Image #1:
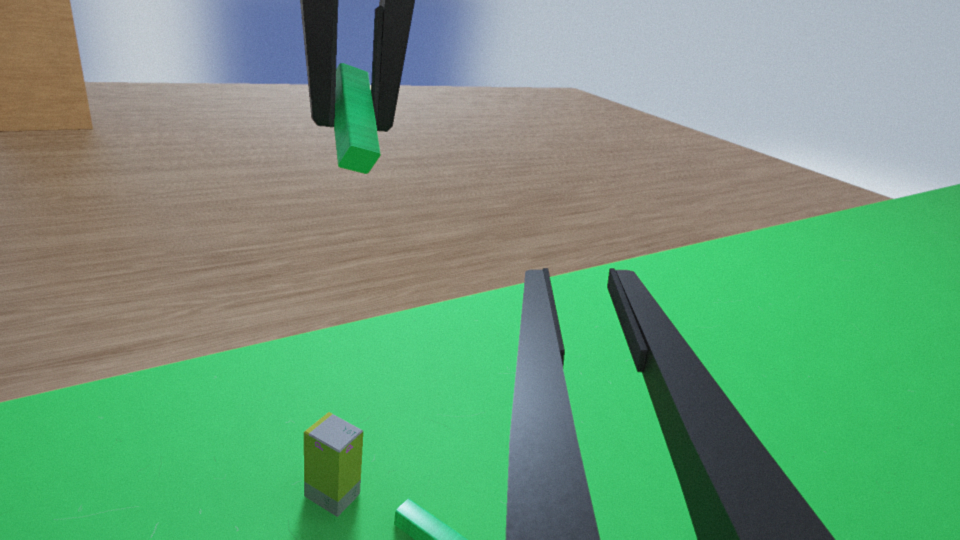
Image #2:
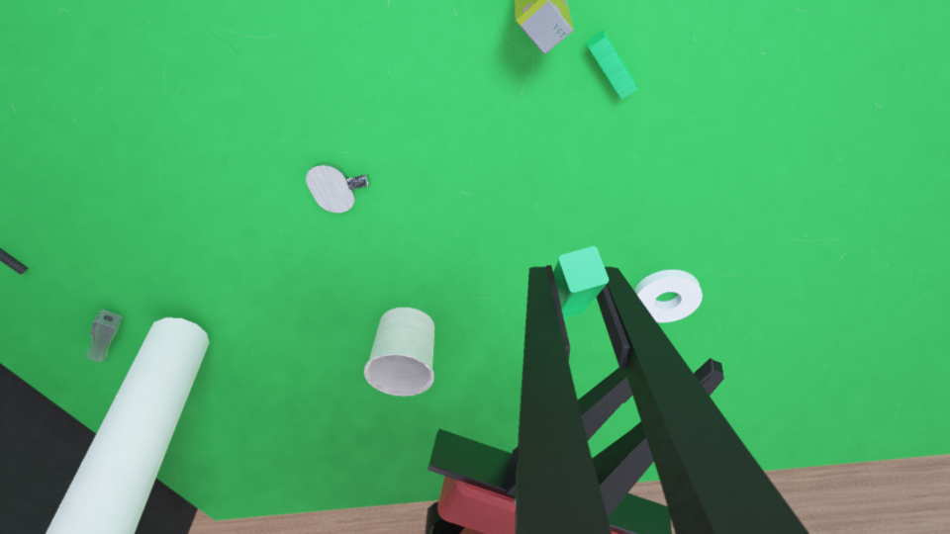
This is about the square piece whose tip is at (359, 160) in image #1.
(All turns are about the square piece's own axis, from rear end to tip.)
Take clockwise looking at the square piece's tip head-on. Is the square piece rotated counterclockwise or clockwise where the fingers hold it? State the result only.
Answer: clockwise
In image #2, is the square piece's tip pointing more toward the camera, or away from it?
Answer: away
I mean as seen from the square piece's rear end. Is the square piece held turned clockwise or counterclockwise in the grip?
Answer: counterclockwise
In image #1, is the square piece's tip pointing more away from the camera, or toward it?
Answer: toward
